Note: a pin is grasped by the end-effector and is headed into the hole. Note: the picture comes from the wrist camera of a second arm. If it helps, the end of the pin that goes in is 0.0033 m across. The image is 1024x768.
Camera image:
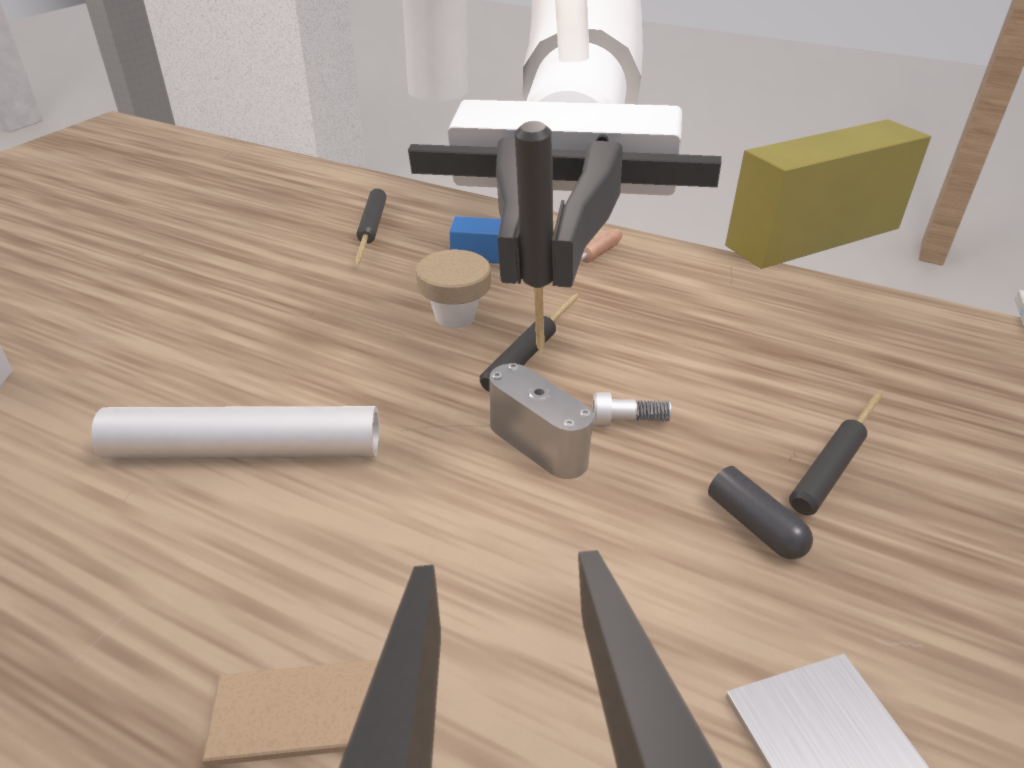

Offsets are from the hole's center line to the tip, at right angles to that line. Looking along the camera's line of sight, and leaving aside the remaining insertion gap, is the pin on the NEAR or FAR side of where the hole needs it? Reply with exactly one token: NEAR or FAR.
NEAR

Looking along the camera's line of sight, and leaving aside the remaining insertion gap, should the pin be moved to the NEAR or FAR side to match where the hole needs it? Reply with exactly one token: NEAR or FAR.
FAR

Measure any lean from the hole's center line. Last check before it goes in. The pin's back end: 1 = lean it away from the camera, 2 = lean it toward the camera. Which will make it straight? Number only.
1

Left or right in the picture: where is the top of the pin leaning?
Left

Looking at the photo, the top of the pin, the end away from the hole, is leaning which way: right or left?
left

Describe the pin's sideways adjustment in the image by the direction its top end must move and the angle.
Right, 3°
